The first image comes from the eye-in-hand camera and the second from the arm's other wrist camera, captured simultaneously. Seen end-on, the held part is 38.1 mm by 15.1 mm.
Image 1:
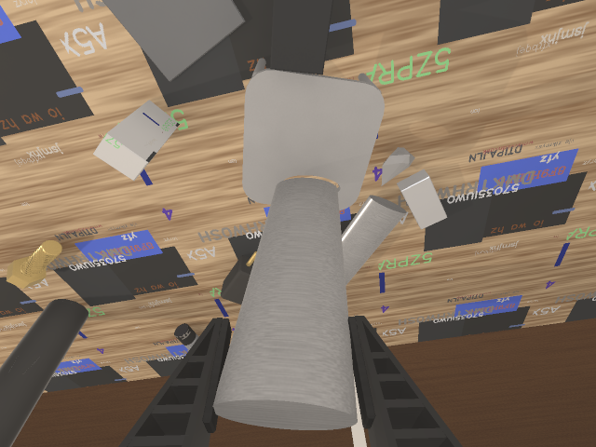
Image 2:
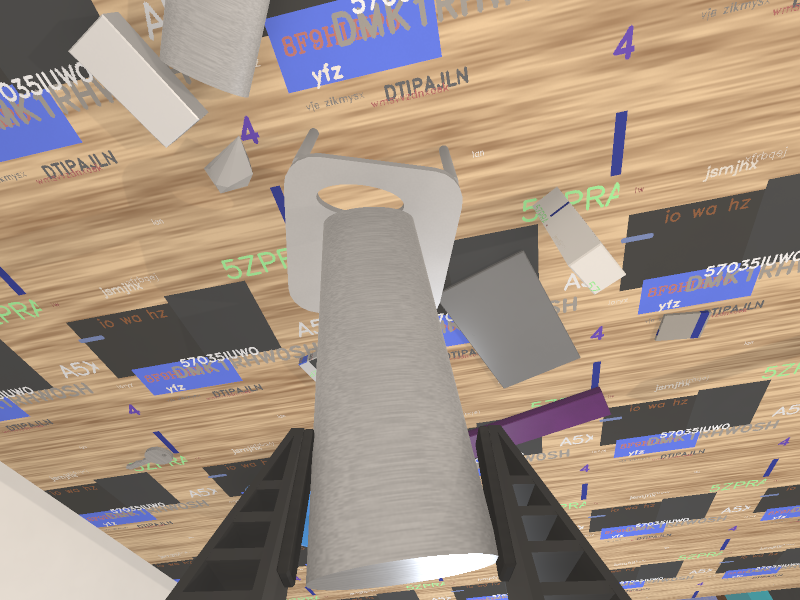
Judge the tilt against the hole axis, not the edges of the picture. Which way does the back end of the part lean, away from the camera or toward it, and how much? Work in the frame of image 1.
Toward the camera, 5 degrees.
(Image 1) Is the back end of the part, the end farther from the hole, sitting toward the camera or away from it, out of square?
Toward the camera
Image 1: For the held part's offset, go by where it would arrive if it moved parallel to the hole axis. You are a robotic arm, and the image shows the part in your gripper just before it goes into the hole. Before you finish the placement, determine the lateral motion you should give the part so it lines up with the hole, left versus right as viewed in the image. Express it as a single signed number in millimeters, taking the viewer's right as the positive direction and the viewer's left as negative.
+3 mm
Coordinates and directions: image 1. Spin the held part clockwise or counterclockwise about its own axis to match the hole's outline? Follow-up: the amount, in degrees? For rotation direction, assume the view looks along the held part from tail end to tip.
7° clockwise
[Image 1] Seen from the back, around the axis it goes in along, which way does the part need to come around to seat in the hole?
Clockwise
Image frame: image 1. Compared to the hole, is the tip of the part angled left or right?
Right.
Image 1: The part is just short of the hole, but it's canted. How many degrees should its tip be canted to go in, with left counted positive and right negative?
+5°
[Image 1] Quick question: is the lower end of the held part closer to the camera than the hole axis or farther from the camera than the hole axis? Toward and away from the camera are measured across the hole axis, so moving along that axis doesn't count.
Closer
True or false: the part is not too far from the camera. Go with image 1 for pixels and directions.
True
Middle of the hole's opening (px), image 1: [311, 186]
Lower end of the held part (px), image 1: [306, 188]
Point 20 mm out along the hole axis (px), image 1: [313, 203]
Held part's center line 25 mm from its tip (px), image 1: [304, 209]
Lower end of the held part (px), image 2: [369, 222]
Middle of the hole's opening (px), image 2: [360, 201]
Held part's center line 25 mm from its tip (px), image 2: [372, 257]
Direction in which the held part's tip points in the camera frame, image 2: [-0.13, -0.66, 0.74]
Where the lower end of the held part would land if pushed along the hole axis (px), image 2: [370, 211]
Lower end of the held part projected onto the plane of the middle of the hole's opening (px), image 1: [305, 180]
